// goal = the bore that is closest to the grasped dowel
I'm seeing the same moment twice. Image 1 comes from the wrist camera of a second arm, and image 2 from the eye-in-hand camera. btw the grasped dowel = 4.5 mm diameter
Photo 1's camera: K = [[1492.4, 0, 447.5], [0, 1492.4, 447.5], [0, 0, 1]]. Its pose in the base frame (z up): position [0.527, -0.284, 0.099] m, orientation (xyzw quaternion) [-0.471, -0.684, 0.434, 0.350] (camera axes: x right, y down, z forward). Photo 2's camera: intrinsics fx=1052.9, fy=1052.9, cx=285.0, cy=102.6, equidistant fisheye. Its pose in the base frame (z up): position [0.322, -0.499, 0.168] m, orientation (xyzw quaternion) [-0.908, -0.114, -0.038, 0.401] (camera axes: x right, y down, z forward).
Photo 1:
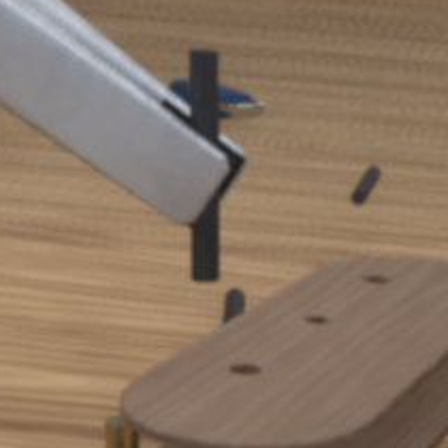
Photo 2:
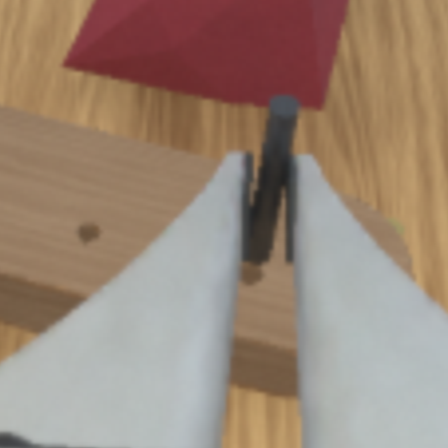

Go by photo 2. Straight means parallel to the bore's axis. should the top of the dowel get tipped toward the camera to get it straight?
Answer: no
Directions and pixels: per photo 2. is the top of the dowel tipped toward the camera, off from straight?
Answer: yes
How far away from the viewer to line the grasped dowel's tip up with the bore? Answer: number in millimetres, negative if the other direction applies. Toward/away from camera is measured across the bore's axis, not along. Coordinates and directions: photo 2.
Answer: 6.8
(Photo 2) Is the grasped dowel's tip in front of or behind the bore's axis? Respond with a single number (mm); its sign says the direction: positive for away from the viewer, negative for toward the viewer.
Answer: -6.8
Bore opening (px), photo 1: [245, 369]
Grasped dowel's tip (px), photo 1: [205, 279]
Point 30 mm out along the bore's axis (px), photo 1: [249, 185]
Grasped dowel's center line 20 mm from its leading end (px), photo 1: [204, 152]
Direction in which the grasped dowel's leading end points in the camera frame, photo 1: [-0.05, 0.94, 0.35]
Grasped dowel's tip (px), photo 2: [257, 254]
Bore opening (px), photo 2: [248, 273]
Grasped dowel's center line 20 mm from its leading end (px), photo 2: [272, 175]
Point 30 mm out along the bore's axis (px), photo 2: [273, 160]
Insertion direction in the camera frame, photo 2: [-0.16, 0.72, 0.68]
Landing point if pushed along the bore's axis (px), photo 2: [246, 303]
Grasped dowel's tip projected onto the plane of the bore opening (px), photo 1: [204, 364]
